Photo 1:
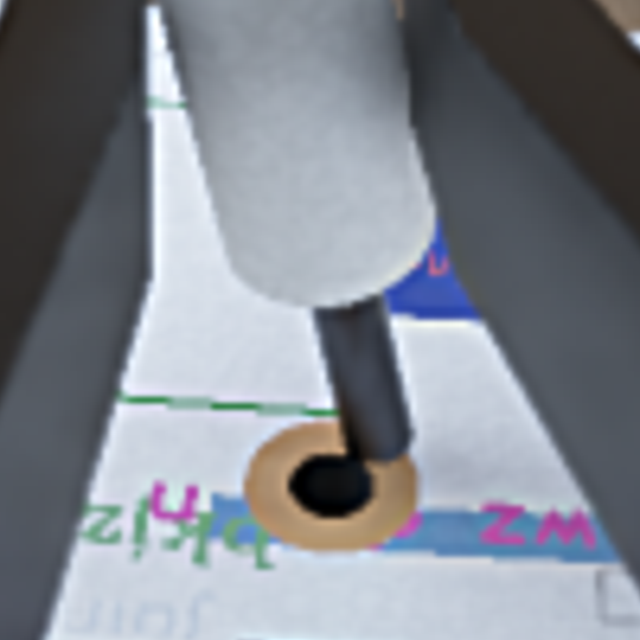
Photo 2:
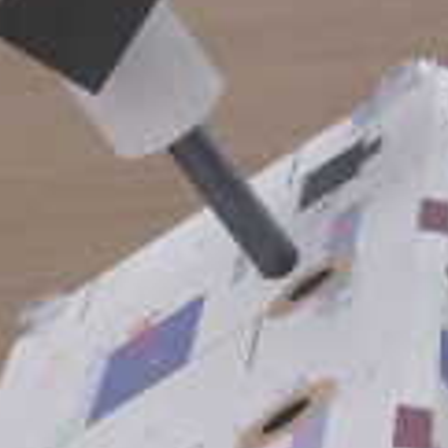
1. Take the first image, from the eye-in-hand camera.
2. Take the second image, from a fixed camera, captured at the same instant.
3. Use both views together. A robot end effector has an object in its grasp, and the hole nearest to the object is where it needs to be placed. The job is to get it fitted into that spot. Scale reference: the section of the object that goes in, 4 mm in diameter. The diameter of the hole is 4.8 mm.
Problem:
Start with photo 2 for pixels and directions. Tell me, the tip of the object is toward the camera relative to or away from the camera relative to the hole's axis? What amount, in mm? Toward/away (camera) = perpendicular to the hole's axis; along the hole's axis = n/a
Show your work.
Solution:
Photo 2: tip at x=284, y=269, hole at x=311, y=285
Photo 1: tip at x=380, y=443, hole at x=332, y=485
Let g be the gap along the axis, d the offset away from photo 2's camera, and s the offset to the right in photo 2
s ≈ -1.1 mm
In photo 2 it looks 2.5 mm out along the axis: 0.97 g + 0.23 d = 2.5
In photo 1 it looks 2.5 mm across the axis (right is positive): 0.97 d + 0.23 s = 2.5
Solving: g = 1.9 mm, d = 2.8 mm
So: 2.8 mm away
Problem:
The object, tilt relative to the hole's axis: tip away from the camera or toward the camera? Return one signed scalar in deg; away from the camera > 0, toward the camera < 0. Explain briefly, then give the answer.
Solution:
If it were straight, the object would be seen about 77° from end-on
It's seen about 65° from end-on
Its rear end leans 77 - 65 = 12° toward the camera, so its tip points away from the camera
So: 12
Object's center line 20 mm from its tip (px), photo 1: x=322, y=199
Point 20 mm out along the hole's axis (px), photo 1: x=349, y=234
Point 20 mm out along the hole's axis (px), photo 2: x=177, y=101
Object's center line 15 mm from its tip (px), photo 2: x=189, y=141
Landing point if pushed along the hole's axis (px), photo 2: x=296, y=286
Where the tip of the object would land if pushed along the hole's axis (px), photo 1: x=378, y=465
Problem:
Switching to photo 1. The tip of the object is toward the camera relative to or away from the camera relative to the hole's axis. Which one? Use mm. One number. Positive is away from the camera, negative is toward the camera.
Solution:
1.7
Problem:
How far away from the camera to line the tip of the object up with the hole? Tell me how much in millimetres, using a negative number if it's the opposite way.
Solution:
-1.7
